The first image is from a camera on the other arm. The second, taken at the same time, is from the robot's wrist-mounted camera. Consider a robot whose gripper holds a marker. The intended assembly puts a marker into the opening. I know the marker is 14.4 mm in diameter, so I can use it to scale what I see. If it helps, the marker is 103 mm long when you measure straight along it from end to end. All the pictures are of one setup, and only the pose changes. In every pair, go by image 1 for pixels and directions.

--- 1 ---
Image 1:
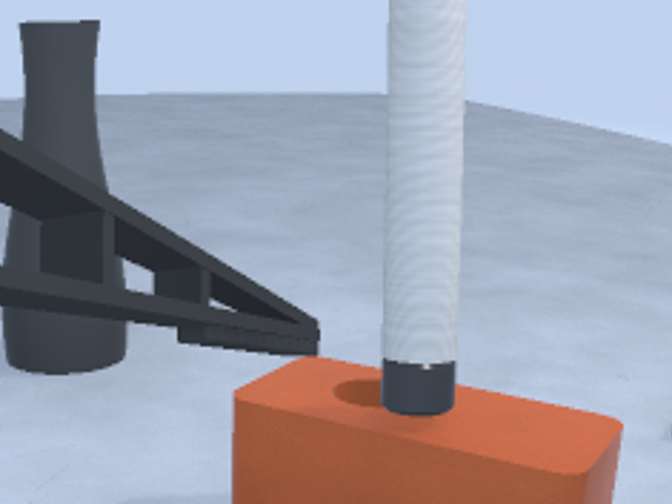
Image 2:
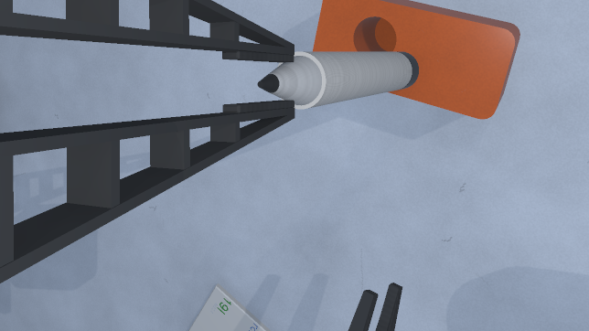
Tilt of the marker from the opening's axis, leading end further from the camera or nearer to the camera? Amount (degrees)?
nearer, 7 degrees
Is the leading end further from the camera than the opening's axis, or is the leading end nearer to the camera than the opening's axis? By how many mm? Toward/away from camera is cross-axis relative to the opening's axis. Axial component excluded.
nearer, 13.6 mm
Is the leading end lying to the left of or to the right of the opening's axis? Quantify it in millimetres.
right, 8.7 mm
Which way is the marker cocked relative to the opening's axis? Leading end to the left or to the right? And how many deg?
right, 2 degrees
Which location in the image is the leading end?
[417, 408]

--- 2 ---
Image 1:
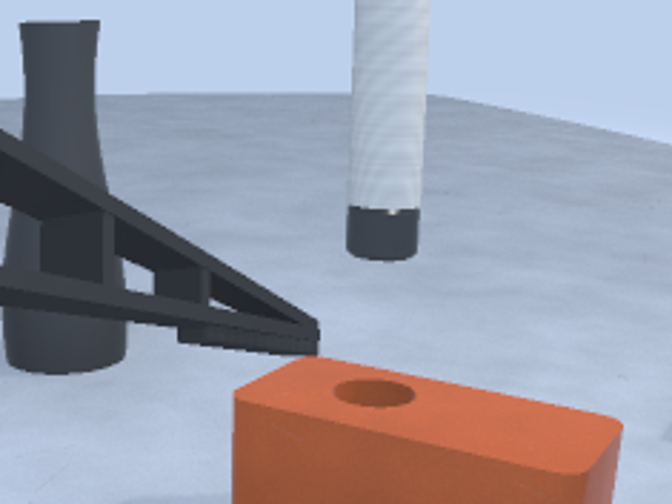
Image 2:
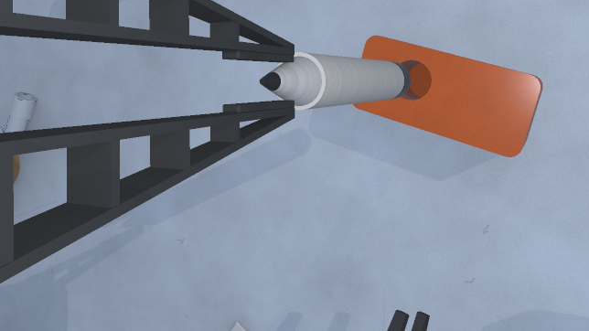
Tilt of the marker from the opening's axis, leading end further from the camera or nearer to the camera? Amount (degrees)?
0 degrees
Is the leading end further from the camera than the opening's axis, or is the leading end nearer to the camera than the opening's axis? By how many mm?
0.0 mm
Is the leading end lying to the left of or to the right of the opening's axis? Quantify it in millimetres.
0.0 mm
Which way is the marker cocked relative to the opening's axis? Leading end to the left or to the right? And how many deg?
0 degrees
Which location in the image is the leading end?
[381, 254]

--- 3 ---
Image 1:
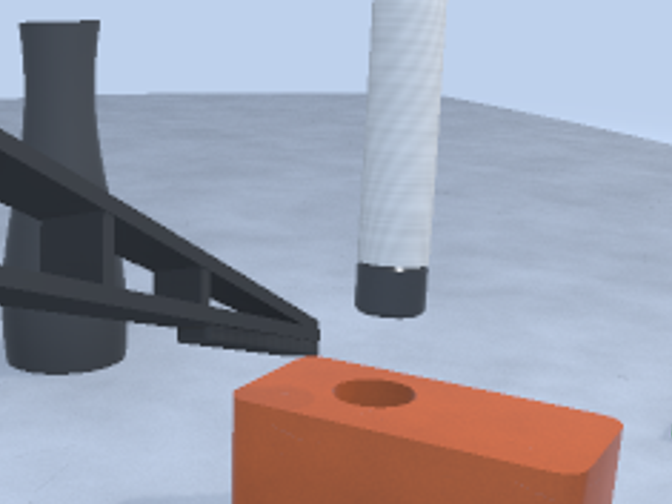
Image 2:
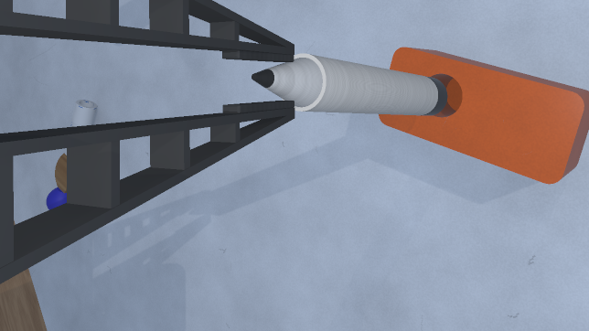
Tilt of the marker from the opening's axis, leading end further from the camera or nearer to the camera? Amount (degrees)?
nearer, 4 degrees
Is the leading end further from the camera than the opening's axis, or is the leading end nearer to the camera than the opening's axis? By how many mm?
nearer, 0.2 mm
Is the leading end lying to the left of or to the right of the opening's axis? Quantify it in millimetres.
right, 2.2 mm
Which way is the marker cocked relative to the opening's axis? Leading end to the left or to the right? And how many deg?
left, 1 degree
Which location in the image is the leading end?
[389, 312]

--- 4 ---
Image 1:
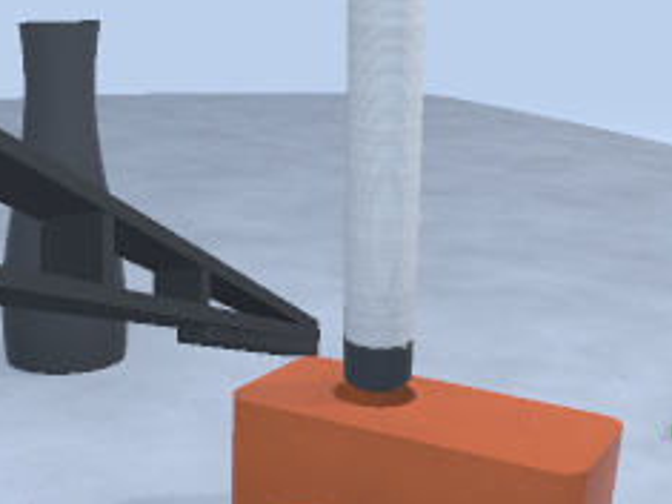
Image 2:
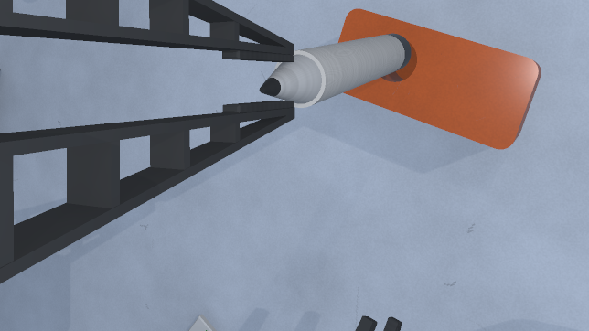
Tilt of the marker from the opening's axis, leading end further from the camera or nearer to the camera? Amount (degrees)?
further, 7 degrees
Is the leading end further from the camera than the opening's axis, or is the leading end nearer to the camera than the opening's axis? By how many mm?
further, 2.8 mm
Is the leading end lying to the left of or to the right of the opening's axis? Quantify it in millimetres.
right, 0.4 mm
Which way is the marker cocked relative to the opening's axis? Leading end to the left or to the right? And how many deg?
right, 1 degree
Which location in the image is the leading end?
[377, 379]

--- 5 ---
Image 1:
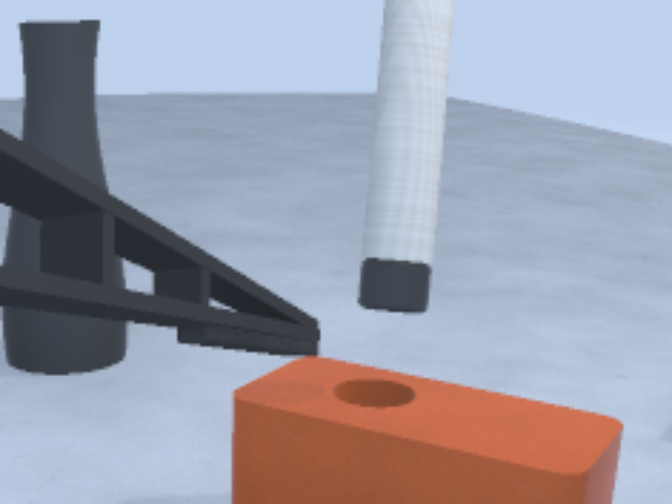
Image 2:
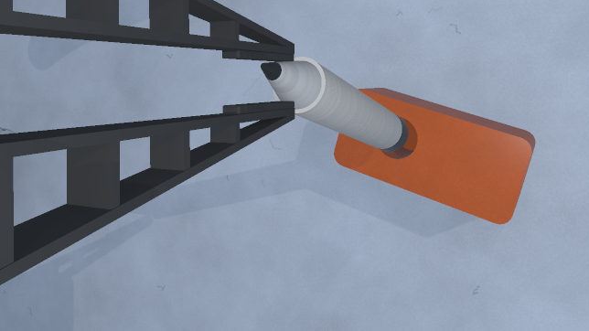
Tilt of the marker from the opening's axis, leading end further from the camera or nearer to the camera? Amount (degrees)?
nearer, 13 degrees
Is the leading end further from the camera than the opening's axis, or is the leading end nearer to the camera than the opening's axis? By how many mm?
further, 3.0 mm
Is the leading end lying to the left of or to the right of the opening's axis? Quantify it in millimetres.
right, 2.8 mm
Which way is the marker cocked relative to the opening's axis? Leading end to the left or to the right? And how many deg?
left, 2 degrees
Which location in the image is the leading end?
[392, 310]

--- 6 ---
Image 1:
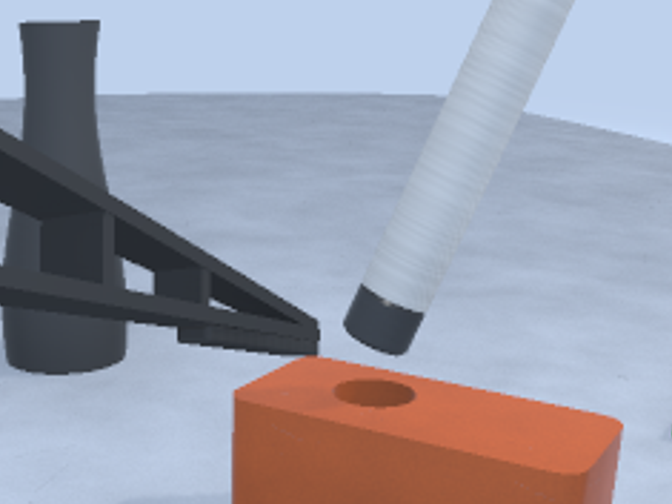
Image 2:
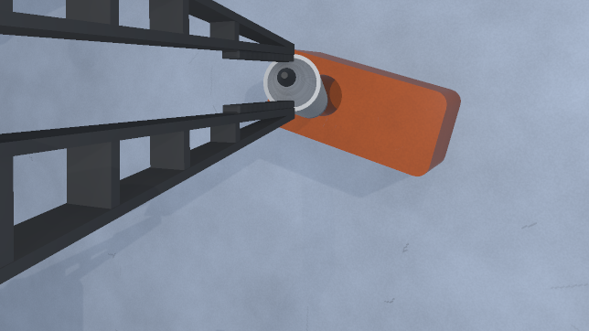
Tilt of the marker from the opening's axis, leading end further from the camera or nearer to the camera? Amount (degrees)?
nearer, 2 degrees
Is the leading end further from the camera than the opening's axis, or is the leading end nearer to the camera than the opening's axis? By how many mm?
nearer, 1.6 mm
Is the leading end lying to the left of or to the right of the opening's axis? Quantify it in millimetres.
left, 0.8 mm
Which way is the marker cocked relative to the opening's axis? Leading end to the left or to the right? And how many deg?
left, 22 degrees
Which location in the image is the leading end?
[373, 341]
